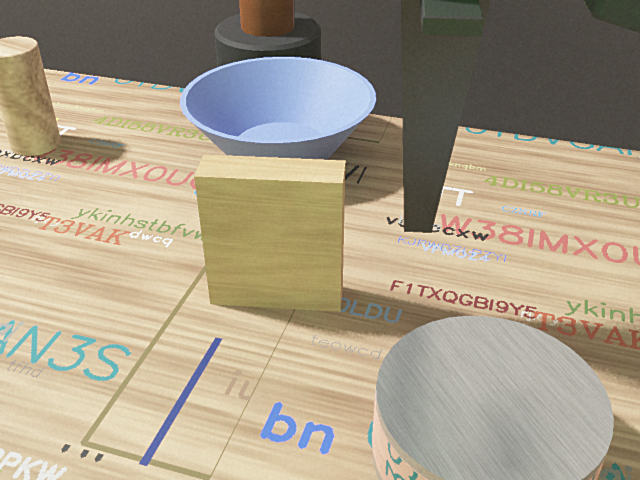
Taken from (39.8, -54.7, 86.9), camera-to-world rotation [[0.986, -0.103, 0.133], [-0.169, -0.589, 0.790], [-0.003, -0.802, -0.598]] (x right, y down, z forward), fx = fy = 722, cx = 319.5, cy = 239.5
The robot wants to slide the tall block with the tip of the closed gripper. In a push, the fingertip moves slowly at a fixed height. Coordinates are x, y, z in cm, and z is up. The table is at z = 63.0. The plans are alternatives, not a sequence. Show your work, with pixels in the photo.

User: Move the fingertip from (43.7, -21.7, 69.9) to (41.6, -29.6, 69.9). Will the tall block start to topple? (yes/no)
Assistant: Center of mass: (274, 236)
Path: (287, 119) to (262, 209)
The push is 6.9 cm up, and the edge of the base is 0.9 cm past the center of mass.
Tipping takes table friction over about 0.1, and most tables have more.
Answer: yes

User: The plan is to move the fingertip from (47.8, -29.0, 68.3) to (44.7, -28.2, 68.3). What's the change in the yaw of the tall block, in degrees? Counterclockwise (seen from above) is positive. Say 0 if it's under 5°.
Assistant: Center of mass: (274, 236)
Path: (400, 217) to (328, 213)
Looking along the push, its line passes 0.2 cm left of the center of mass.
That leaves almost no lever to turn it.
Answer: 0
